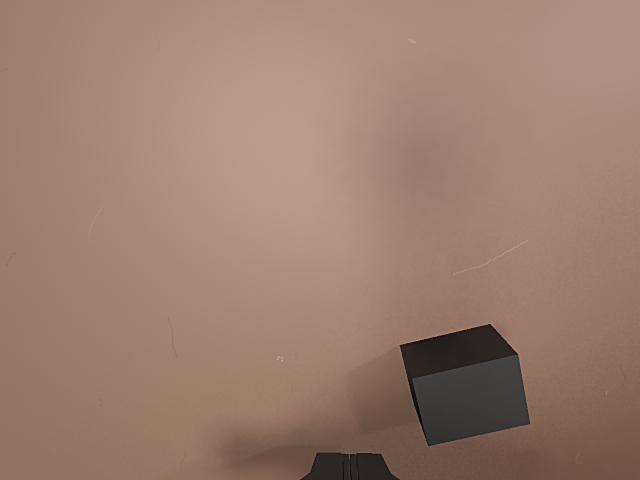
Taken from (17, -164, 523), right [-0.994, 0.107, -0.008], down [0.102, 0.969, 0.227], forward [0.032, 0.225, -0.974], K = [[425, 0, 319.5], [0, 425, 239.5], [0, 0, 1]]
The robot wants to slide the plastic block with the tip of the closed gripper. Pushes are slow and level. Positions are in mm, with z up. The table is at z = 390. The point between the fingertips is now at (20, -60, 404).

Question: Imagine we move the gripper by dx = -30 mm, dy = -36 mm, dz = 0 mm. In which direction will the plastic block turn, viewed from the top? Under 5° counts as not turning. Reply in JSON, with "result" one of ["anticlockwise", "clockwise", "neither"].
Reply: {"result": "clockwise"}
